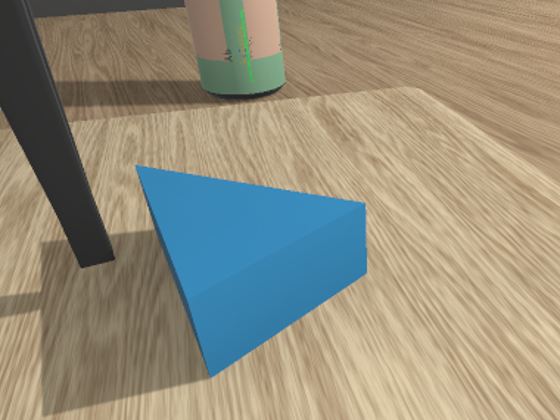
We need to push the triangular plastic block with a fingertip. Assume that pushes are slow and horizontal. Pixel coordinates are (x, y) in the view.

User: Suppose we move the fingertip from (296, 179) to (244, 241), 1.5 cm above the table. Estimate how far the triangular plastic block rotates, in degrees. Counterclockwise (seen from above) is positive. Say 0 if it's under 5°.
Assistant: 0
